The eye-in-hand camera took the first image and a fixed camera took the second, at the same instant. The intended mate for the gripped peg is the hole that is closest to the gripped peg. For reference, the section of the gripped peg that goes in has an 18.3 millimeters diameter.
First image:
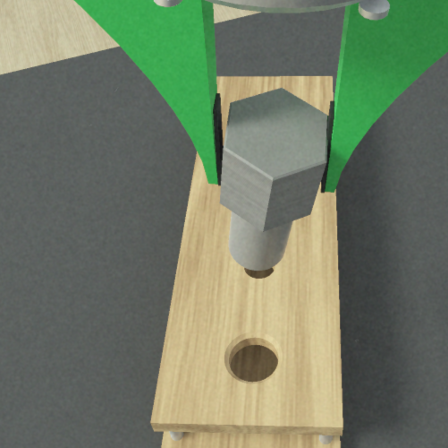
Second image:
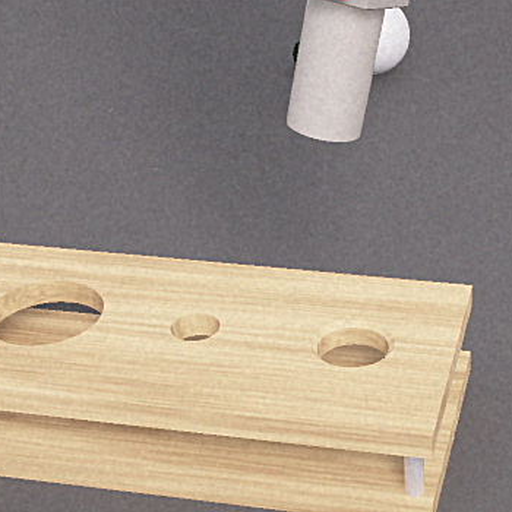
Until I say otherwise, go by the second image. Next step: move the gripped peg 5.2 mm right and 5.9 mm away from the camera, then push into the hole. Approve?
No. That move goes the wrong way. Swing the gripped peg's tail end 13° left and 6° toward the camera, pivoting on its bottom. Move the gripped peg 5.2 mm right and 5.9 mm toward the camera. Then push it straight in.
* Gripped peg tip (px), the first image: (257, 244)
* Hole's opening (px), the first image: (253, 357)
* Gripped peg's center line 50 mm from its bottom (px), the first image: (273, 151)
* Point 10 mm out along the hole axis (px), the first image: (251, 343)
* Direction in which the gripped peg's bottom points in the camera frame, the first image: [-0.11, 0.49, 0.87]
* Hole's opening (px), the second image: (352, 342)
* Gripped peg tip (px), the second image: (323, 127)
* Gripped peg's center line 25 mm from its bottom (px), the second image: (342, 27)
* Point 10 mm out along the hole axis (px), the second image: (351, 311)
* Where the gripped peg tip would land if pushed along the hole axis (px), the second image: (332, 331)
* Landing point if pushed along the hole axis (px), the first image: (265, 342)
